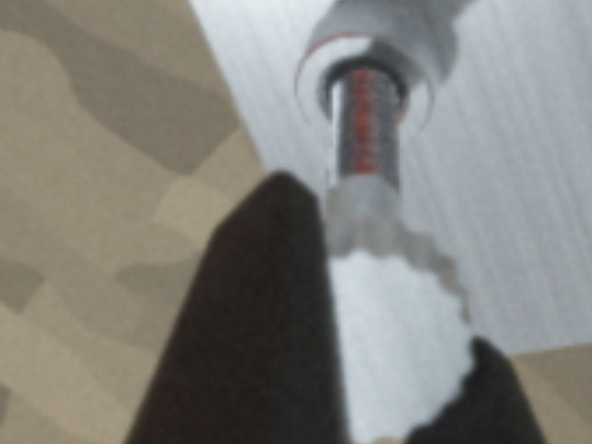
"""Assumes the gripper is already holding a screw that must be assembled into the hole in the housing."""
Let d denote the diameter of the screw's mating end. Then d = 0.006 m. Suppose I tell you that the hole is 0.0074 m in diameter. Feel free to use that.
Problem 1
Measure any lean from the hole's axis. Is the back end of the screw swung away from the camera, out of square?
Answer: No
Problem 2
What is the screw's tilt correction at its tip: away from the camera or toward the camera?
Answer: The tip needs 13° toward the camera.
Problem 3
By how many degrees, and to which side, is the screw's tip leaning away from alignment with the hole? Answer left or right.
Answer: 6 degrees, left
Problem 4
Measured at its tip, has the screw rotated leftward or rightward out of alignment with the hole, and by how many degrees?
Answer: Leftward, 6°
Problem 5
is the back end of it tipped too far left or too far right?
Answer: right
